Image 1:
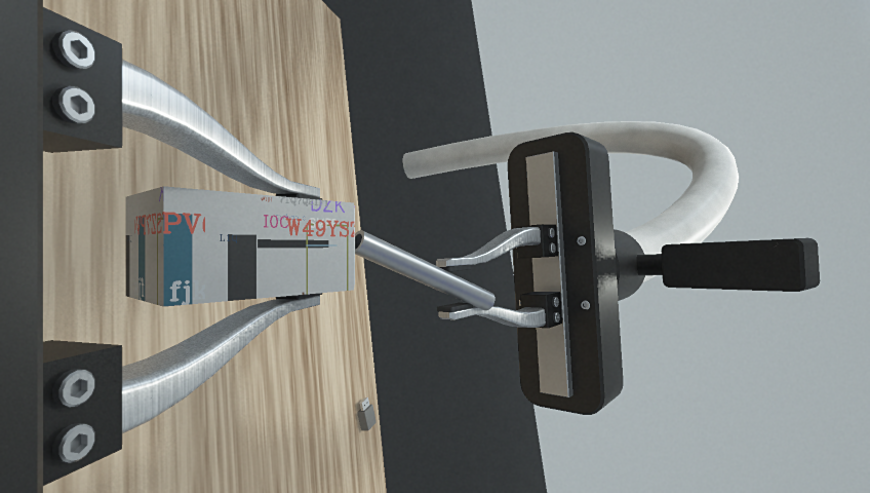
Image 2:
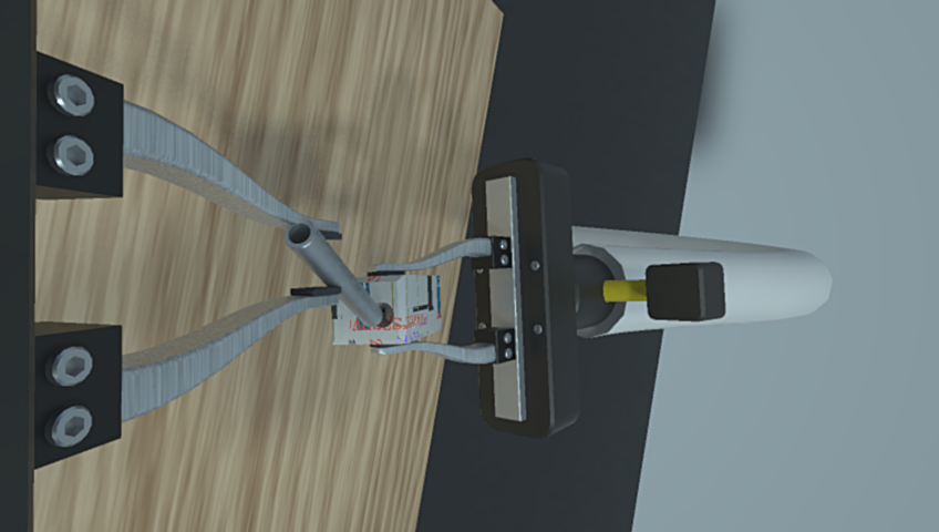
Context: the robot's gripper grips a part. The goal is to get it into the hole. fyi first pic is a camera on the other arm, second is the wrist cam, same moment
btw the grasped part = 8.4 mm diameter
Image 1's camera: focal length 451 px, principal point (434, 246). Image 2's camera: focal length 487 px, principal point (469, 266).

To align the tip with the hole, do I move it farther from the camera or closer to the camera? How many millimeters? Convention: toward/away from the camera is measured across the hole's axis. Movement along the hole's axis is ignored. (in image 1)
1.4 mm closer
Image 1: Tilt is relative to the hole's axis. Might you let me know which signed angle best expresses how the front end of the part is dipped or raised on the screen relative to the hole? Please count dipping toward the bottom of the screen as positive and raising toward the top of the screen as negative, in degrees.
-22°
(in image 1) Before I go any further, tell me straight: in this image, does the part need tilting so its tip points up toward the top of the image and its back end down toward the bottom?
No
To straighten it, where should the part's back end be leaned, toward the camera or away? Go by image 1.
It should be leaned away from the camera.
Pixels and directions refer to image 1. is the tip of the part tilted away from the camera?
yes
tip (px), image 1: (356, 241)
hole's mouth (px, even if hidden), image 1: (342, 240)
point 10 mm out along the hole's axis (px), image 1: (366, 241)
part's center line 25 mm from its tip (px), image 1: (411, 266)
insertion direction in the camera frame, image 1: [-0.68, 0.00, -0.73]
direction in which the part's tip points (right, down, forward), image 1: [-0.72, -0.37, -0.59]
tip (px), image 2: (371, 316)
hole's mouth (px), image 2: (382, 315)
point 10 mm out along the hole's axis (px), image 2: (371, 317)
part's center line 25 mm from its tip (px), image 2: (352, 293)
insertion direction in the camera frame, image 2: [0.20, 0.02, 0.98]
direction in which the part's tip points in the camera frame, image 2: [0.08, 0.39, 0.92]
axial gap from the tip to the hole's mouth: 6.8 mm
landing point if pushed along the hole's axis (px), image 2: (378, 314)
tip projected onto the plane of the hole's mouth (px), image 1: (340, 241)
